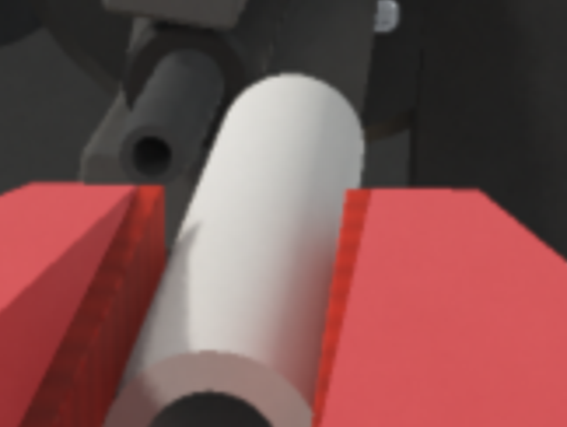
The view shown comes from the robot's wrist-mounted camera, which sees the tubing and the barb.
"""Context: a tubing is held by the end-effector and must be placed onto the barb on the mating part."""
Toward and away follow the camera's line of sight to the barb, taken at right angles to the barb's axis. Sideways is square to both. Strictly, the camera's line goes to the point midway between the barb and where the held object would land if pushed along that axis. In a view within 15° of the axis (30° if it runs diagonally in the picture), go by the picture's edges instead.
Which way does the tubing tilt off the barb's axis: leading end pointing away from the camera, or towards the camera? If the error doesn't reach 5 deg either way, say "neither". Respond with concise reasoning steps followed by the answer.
If it were straight, the tubing would be seen about 19° from end-on
It's seen about 19° from end-on
Its rear end leans 19 - 19 = 0°
So: neither

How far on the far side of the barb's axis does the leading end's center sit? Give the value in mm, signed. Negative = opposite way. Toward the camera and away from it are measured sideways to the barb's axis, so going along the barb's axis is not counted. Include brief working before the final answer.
Leading end at (292, 143), barb at (151, 156)
Gap along the axis ≈ 0.2 mm
Pushed straight on, it lands at (292, 143)
Its miss has a component of 63.5 px towards the camera
Scale that way ≈ 14.98 px/mm
Offset = 63.5 / 14.98 = 4.2 mm
So: -4.2

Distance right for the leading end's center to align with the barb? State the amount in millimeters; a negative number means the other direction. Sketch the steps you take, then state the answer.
Leading end at (292, 143), barb at (151, 156)
Gap along the axis ≈ 0.2 mm
Pushed straight on, it lands at (292, 143)
Its miss has a component of 126.8 px right
Scale that way ≈ 15.45 px/mm
Offset = 126.8 / 15.45 = 8.2 mm
So: -8.2
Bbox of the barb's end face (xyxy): [119, 124, 183, 188]
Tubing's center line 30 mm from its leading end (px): (238, 356)
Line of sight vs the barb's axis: 21 deg
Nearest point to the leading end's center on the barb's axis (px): (151, 157)
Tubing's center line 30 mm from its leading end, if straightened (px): (236, 358)
